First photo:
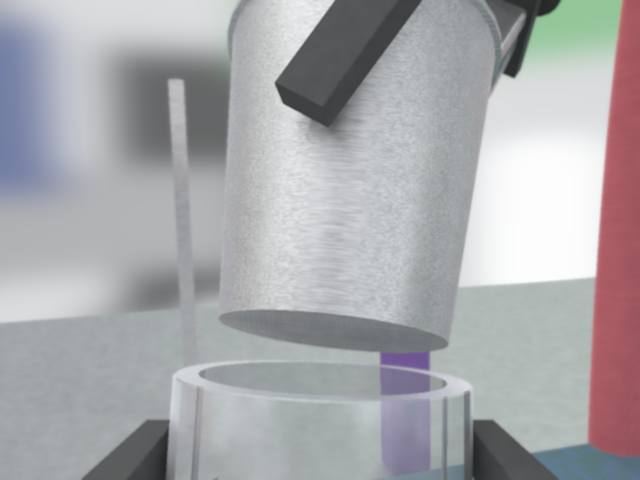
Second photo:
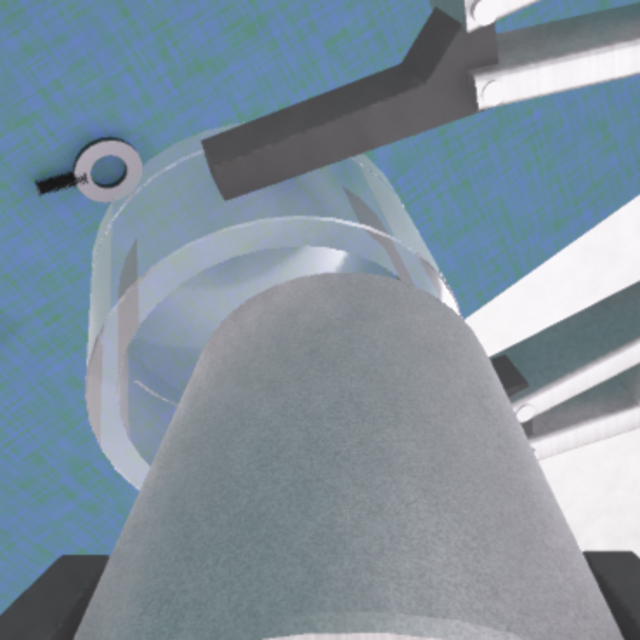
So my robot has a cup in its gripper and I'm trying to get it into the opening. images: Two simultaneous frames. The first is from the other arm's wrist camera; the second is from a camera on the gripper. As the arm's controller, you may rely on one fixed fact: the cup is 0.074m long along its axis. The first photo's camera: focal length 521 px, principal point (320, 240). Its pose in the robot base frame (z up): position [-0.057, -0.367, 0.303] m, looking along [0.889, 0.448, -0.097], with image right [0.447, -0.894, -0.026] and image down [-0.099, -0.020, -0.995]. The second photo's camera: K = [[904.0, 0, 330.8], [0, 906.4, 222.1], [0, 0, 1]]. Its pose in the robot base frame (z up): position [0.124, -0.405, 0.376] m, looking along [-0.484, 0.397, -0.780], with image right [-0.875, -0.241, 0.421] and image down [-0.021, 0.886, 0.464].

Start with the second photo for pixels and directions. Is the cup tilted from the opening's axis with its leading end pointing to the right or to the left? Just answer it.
Right
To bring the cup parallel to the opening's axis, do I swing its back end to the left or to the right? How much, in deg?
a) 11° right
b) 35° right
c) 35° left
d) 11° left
a
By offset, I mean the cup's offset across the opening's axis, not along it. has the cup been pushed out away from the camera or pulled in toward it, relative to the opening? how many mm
pulled in toward the camera, 1.7 mm
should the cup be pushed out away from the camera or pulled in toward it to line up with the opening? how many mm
pushed out away from the camera, 1.7 mm
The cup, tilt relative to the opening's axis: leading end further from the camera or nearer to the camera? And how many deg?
Further, 4°
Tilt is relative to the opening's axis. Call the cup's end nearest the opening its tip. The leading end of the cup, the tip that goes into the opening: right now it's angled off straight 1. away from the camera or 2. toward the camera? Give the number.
1
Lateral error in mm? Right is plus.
9.4 mm
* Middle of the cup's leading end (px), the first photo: (332, 334)
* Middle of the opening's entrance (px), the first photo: (322, 375)
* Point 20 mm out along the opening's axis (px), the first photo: (325, 291)
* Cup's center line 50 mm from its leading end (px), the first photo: (352, 139)
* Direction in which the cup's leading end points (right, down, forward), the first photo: [-0.11, 0.94, -0.31]
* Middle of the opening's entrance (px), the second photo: (283, 385)
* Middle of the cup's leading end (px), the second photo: (343, 401)
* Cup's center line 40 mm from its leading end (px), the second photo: (346, 594)
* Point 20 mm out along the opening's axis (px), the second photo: (302, 464)
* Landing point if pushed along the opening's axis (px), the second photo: (331, 364)
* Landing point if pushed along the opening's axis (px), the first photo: (330, 380)
